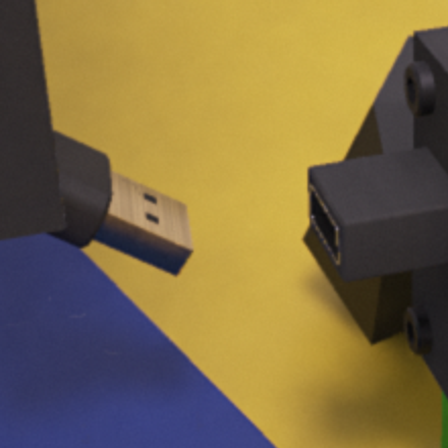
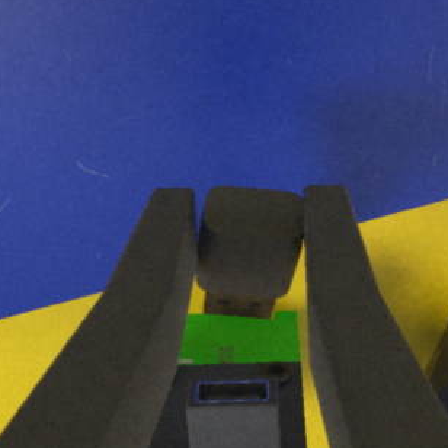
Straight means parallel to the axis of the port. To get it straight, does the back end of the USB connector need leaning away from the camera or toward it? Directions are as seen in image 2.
Away from the camera
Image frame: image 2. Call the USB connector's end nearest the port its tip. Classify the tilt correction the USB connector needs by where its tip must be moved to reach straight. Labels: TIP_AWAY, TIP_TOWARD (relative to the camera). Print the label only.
TIP_TOWARD
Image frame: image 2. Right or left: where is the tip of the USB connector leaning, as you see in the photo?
left
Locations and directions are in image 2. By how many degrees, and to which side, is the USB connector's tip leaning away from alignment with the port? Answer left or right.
5 degrees, left
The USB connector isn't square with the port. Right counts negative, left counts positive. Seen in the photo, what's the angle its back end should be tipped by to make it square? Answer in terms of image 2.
5°
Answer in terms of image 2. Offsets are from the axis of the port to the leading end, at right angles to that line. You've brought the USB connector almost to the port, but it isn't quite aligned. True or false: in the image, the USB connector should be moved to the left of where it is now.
True
